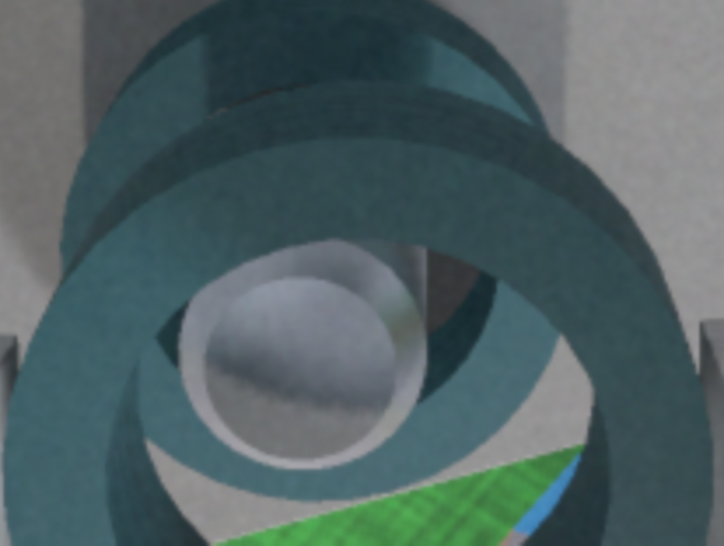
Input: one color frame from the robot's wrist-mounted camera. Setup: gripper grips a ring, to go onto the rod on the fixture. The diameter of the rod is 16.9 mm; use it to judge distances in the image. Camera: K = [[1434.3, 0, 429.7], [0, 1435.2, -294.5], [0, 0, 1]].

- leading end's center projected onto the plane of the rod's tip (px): [369, 329]
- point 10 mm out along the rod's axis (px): [286, 463]
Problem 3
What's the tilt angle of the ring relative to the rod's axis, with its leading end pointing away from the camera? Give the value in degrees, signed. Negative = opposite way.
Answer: 0
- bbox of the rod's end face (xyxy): [204, 278, 396, 459]
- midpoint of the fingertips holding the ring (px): [362, 478]
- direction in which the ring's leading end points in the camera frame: [0.00, -0.10, 0.99]
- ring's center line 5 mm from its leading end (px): [361, 438]
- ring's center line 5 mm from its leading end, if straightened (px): [361, 438]
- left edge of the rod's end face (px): [204, 359]
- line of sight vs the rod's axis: 31 degrees
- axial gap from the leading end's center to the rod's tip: 6.9 mm
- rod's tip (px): [300, 369]
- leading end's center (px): [365, 388]
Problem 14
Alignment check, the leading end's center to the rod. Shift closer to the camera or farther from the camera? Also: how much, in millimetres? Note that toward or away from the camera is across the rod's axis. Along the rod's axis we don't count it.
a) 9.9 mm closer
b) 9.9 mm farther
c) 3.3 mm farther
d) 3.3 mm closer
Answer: c
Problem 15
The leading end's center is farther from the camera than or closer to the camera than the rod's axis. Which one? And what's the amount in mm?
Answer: 3.3 mm closer
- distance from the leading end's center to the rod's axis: 5.4 mm
